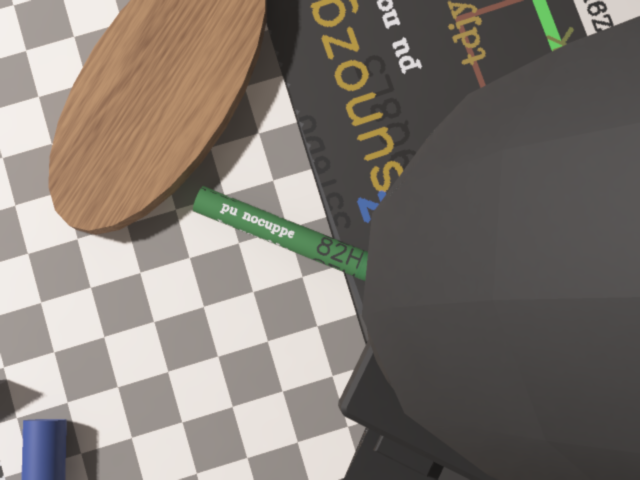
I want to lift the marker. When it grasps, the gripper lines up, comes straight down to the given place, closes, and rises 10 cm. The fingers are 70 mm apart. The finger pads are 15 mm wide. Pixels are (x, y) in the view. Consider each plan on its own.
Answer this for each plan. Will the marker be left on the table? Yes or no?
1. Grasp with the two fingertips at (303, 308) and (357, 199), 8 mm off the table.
No
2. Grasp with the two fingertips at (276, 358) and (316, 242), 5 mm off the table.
Yes
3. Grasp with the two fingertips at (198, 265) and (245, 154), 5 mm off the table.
No
